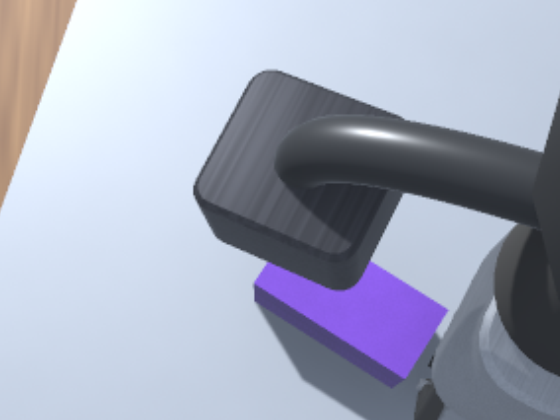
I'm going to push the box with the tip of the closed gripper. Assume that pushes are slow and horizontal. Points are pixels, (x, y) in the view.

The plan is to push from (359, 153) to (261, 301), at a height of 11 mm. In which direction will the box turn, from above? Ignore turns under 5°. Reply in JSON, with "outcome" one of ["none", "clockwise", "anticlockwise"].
{"outcome": "anticlockwise"}
